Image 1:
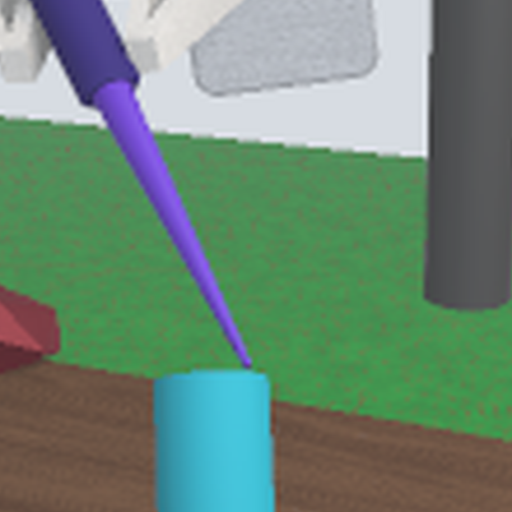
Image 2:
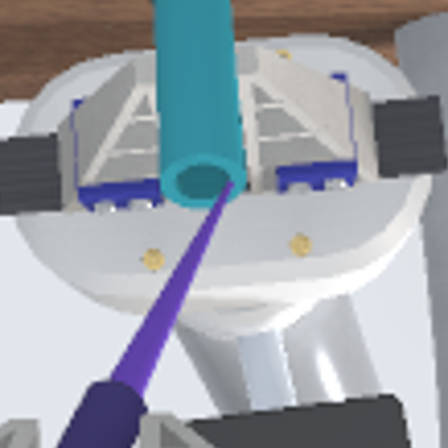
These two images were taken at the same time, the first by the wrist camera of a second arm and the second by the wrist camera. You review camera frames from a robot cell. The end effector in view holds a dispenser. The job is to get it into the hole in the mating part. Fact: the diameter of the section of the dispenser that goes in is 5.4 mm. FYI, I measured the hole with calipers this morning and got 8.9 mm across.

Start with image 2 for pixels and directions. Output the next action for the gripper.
Tilt the dispenser's rear end 23° right and 8° away from the camera, pivoting on its tip. Move the dispenser 0.43 cm left and 0.15 cm away from the camera. Then push it straight in.
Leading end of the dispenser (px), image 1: (248, 366)
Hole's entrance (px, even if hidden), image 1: (211, 380)
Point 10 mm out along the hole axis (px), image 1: (208, 300)
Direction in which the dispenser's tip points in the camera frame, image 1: [0.44, 0.85, -0.29]
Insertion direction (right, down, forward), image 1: [0.06, 0.98, -0.19]
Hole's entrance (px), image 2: (202, 182)
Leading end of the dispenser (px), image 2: (230, 183)
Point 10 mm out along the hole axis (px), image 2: (205, 234)
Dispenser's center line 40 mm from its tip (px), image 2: (127, 383)
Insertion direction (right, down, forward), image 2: [-0.07, -0.80, 0.59]
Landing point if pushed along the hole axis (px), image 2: (230, 174)
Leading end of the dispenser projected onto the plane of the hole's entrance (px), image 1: (248, 380)
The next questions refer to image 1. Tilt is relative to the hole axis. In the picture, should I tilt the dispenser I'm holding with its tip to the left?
Yes
